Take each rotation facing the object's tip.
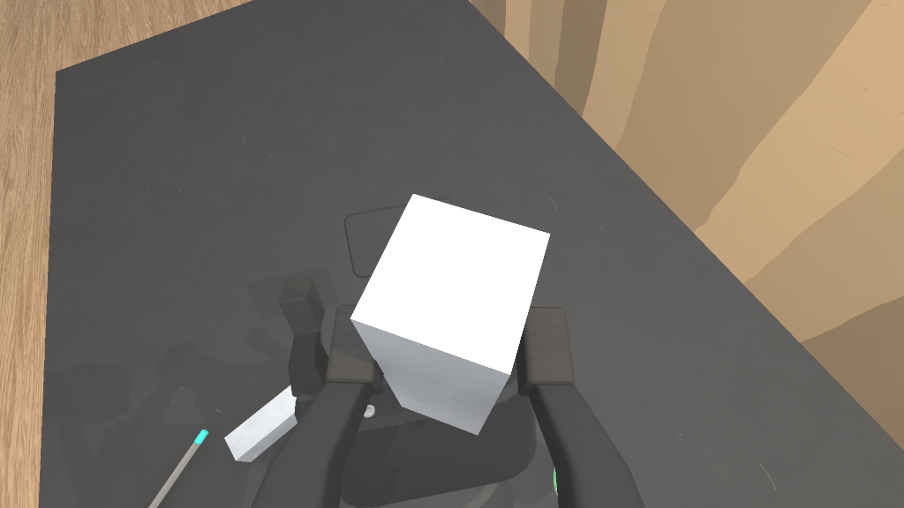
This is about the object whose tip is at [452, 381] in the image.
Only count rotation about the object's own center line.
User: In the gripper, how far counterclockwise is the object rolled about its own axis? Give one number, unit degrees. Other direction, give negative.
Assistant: +19

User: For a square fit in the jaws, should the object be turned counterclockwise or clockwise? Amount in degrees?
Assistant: clockwise, 19 degrees
